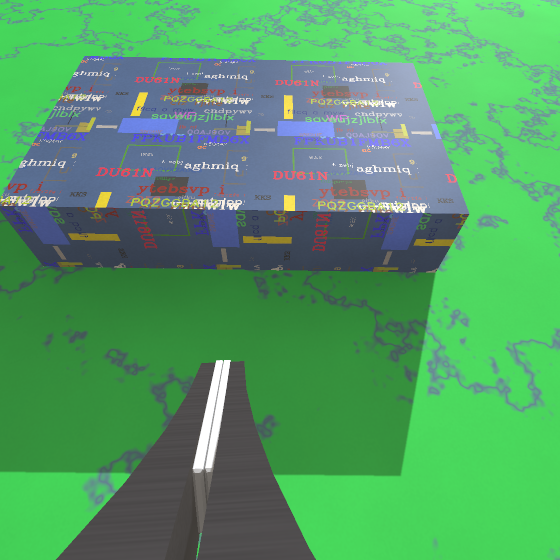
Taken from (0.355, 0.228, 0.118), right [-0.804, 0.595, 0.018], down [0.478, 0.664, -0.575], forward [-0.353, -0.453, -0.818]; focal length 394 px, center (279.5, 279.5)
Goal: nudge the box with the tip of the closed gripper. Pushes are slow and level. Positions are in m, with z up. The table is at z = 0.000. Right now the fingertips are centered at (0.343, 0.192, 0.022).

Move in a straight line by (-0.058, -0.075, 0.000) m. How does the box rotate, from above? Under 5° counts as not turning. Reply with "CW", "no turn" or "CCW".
no turn
